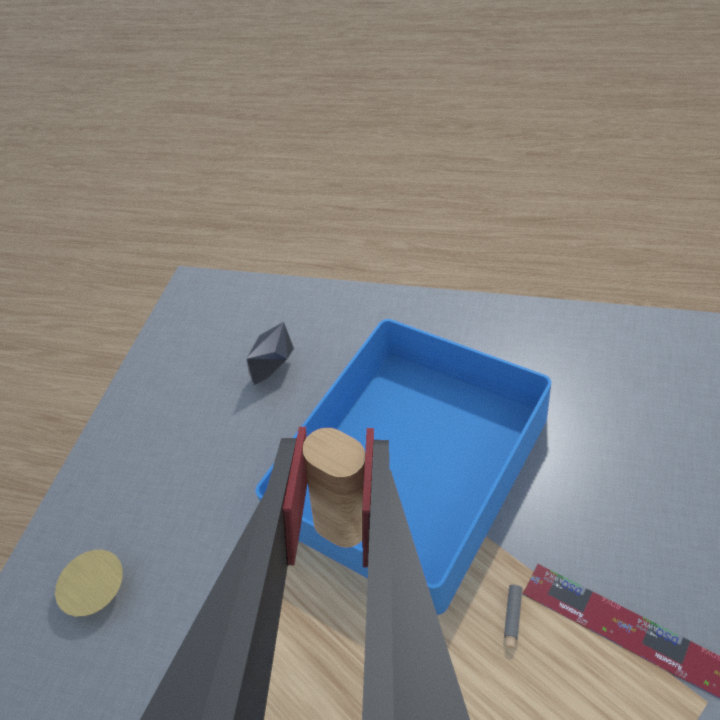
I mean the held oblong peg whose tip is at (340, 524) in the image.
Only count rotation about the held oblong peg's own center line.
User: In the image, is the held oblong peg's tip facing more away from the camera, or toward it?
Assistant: Away
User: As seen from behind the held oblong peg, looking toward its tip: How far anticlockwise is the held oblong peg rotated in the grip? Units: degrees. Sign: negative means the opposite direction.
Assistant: -31.1
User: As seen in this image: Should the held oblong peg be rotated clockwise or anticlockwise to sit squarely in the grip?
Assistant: Anticlockwise
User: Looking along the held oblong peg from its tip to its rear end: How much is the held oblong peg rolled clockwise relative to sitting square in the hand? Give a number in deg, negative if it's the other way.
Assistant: -31.1
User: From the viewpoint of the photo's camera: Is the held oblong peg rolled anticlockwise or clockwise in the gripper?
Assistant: Clockwise
